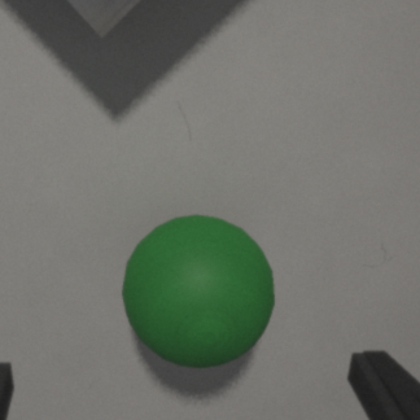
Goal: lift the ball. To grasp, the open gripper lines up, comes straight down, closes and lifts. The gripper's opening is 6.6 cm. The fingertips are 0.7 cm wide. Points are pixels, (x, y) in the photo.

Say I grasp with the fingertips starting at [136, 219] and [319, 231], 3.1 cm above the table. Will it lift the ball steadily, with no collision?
No
